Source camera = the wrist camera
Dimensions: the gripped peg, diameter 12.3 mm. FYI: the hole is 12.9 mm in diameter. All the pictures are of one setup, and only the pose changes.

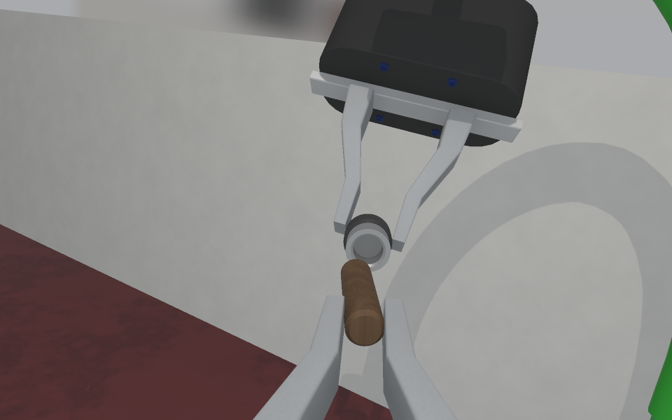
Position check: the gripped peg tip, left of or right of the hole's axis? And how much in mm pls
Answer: left, 5 mm

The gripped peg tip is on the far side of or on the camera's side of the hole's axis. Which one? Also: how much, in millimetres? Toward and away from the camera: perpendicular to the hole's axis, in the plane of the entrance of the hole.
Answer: far side, 6 mm

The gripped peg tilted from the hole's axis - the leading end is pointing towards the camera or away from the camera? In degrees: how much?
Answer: towards, 1 degree

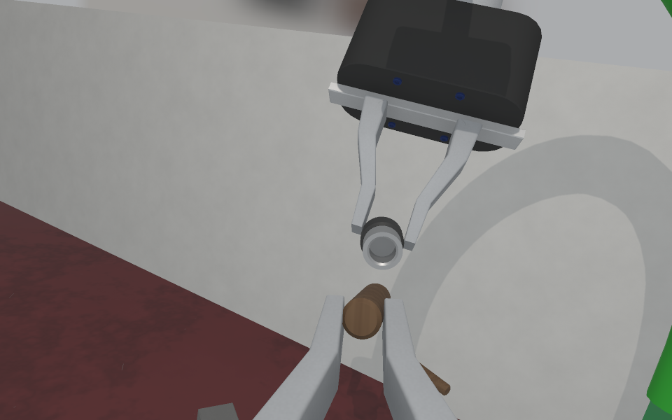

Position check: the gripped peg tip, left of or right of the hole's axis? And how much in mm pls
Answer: left, 4 mm

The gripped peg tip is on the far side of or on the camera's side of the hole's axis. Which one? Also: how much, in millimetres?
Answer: far side, 9 mm

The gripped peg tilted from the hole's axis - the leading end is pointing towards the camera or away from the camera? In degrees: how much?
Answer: away, 19 degrees

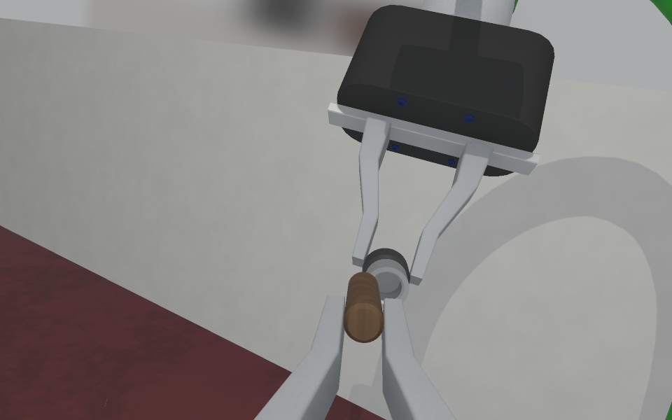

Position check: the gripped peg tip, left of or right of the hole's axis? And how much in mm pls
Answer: left, 10 mm

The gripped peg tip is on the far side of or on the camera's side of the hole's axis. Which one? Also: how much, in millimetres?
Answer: camera's side, 5 mm

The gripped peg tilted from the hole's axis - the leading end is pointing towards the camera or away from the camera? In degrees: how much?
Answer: away, 8 degrees

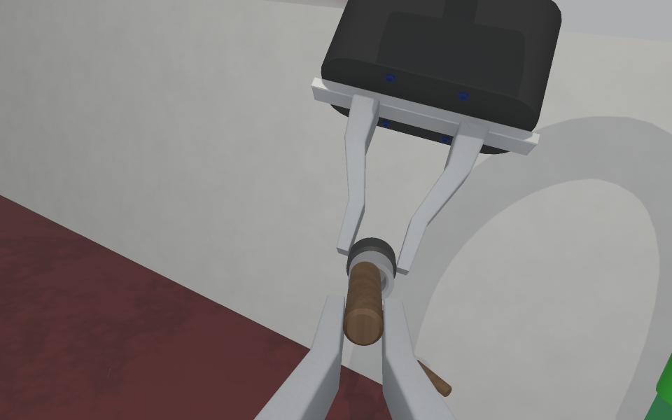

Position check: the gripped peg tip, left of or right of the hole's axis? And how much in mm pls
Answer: left, 2 mm

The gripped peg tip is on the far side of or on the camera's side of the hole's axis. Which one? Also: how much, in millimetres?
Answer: camera's side, 4 mm

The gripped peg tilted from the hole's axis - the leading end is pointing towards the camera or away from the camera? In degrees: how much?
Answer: away, 6 degrees

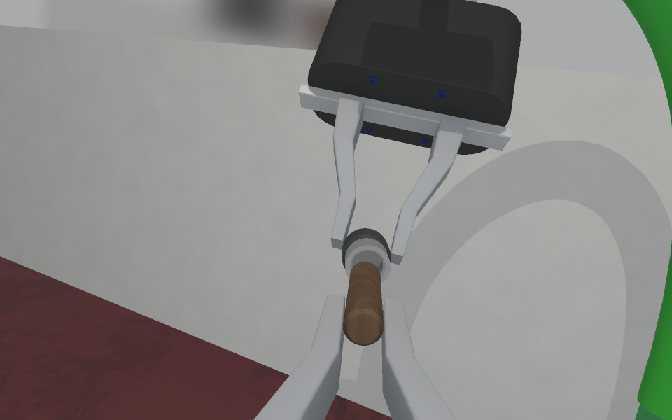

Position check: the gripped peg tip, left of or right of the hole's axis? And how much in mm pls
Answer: left, 2 mm

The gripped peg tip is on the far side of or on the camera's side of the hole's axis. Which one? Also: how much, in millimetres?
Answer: far side, 1 mm

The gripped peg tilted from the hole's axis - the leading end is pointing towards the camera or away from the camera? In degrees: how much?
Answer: away, 1 degree

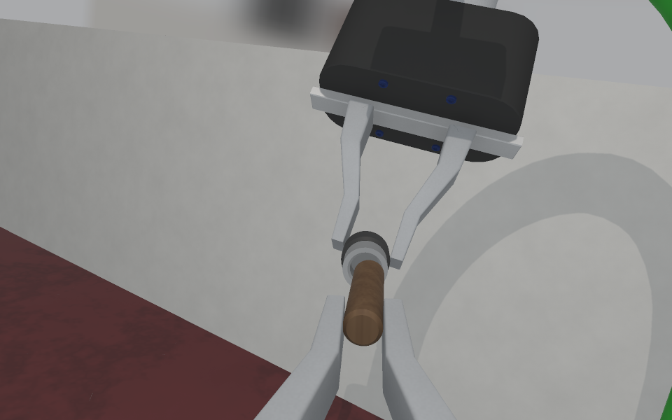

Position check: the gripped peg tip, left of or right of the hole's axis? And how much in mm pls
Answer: right, 2 mm

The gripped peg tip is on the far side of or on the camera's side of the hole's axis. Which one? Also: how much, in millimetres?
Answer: camera's side, 1 mm

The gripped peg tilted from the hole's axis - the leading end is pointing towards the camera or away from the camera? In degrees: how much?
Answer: towards, 2 degrees

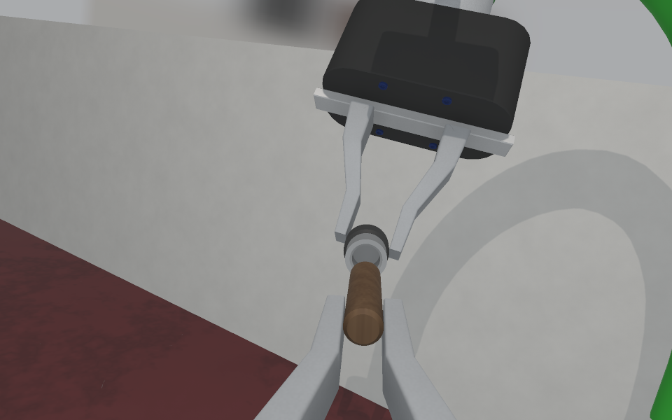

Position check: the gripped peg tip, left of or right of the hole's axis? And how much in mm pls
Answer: 0 mm

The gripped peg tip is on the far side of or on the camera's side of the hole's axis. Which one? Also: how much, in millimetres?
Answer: 0 mm

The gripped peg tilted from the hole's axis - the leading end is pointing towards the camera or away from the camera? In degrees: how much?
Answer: 0 degrees

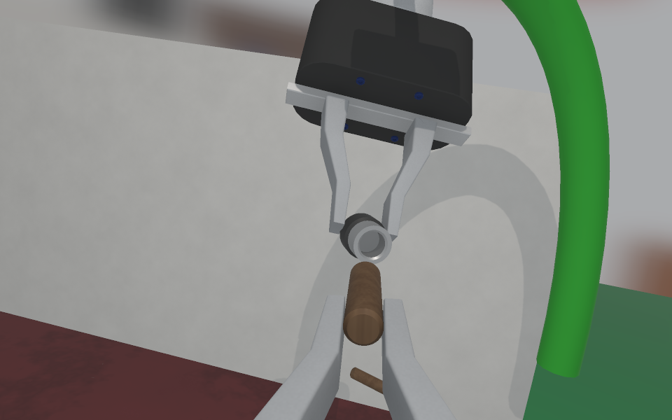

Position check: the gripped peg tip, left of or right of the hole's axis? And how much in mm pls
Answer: left, 12 mm

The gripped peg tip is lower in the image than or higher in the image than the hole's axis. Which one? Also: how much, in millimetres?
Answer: lower, 4 mm

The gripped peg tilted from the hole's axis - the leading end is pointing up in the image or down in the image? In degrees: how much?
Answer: 0 degrees
